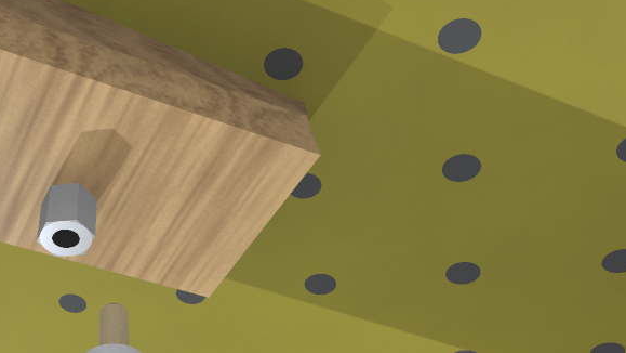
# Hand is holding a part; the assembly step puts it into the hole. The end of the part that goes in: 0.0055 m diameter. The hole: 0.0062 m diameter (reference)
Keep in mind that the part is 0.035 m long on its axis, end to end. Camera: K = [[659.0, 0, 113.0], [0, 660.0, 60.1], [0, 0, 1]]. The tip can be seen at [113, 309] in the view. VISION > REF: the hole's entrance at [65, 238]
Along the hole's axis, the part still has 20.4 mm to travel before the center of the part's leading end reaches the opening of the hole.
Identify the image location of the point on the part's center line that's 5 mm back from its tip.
[113, 332]
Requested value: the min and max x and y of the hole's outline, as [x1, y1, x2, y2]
[52, 229, 79, 247]
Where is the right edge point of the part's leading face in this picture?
[123, 309]
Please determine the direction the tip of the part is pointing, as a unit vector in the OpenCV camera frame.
[0.00, -0.56, 0.83]
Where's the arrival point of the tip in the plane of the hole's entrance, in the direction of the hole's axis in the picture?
[114, 227]
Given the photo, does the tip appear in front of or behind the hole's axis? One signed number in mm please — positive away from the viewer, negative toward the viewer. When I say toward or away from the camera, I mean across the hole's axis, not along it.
-4
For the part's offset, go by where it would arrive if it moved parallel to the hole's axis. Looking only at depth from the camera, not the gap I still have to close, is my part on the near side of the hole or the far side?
It's on the near side.
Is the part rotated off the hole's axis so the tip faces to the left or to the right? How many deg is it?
0°
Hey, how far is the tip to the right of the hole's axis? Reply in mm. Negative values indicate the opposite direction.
11
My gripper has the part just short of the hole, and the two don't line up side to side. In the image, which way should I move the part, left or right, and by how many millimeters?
Left, 11 mm
